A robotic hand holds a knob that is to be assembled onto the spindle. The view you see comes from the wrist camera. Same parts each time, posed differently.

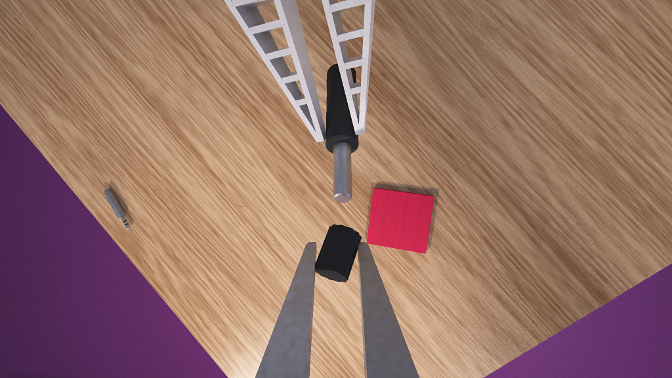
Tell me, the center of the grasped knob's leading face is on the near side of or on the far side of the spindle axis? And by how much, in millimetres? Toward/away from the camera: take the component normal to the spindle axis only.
1.0 mm to the far side
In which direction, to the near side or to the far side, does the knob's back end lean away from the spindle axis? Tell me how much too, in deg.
1° to the near side
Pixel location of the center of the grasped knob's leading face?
(345, 232)
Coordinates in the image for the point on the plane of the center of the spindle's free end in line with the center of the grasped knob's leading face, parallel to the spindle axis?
(344, 200)
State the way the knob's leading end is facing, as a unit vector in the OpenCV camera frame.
[0.32, -0.82, 0.48]

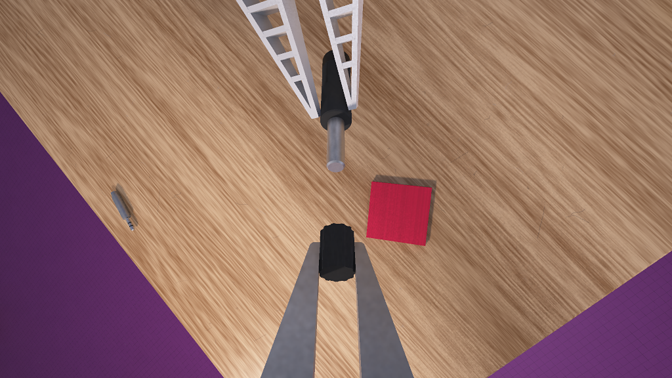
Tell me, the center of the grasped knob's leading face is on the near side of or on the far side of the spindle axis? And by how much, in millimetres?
7.0 mm to the far side
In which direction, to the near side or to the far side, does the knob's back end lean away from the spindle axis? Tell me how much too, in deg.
5° to the near side
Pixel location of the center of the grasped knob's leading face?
(337, 232)
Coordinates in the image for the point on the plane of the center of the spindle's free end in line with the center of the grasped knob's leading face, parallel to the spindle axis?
(337, 176)
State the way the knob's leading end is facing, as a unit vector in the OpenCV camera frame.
[0.00, -0.77, 0.64]
